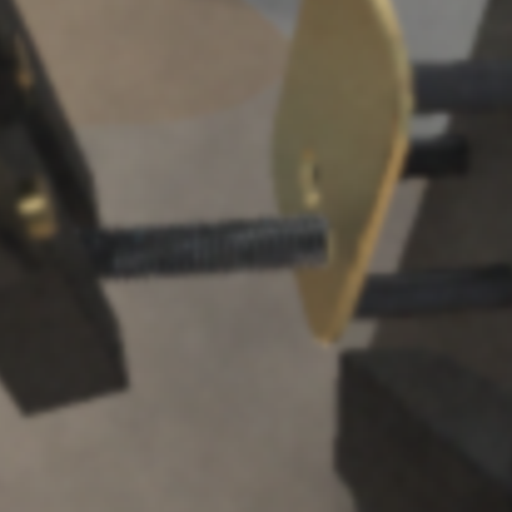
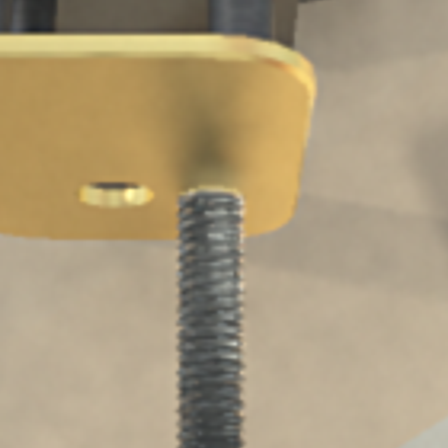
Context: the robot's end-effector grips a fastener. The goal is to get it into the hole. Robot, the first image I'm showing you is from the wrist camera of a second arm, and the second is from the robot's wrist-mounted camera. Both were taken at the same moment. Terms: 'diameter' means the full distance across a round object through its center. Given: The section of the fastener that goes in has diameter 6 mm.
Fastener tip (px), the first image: (324, 240)
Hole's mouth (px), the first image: (309, 178)
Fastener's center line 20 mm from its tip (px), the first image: (136, 252)
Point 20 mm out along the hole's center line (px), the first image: (126, 189)
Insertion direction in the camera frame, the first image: [1.00, -0.05, 0.06]
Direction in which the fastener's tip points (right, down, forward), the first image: [1.00, -0.05, 0.06]
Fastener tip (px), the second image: (211, 197)
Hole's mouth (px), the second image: (114, 194)
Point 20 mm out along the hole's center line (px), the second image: (110, 424)
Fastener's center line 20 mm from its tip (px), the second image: (211, 426)
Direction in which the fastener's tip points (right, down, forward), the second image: [0.00, -0.96, 0.29]
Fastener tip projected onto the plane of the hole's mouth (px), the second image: (211, 195)
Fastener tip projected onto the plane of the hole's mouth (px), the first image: (325, 240)
